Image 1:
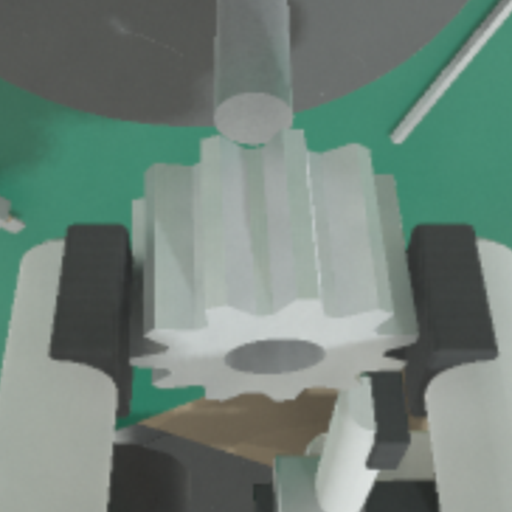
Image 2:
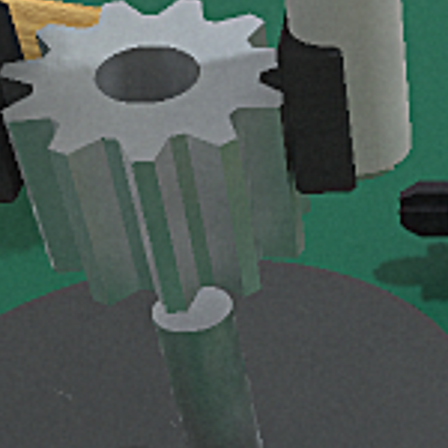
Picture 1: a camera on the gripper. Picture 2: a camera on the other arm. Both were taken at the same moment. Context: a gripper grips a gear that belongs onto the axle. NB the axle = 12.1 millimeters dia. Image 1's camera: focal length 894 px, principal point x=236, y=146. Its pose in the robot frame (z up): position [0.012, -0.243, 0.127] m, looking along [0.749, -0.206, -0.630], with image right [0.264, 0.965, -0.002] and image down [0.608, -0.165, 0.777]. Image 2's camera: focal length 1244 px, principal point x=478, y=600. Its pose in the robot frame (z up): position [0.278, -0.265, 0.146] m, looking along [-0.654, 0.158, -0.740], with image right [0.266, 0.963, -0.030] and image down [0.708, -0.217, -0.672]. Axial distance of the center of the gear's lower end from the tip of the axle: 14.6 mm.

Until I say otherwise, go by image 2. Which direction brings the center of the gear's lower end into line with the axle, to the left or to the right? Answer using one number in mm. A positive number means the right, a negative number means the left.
-1

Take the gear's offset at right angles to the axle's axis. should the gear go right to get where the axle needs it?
no

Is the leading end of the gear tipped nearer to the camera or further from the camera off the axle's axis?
Further

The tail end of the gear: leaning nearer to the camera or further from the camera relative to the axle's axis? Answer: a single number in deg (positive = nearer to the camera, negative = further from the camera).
7

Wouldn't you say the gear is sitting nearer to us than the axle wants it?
Yes

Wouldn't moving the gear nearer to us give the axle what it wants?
No
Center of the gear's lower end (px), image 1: x=263, y=201
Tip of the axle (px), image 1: x=253, y=119
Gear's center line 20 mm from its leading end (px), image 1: x=273, y=334
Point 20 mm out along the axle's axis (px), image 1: x=255, y=229
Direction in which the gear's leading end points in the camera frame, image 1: [-0.04, -0.84, 0.54]
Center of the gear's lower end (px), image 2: x=179, y=225
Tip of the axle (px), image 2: x=192, y=308
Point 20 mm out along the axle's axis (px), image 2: x=163, y=186
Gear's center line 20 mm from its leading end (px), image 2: x=152, y=95
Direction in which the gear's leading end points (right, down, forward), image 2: [-0.02, 0.59, 0.81]
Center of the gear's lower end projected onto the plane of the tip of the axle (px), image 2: x=199, y=312
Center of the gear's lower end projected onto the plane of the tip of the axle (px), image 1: x=262, y=123

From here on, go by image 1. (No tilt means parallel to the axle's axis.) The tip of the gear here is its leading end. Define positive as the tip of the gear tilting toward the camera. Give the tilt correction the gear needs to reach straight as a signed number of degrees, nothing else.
-6
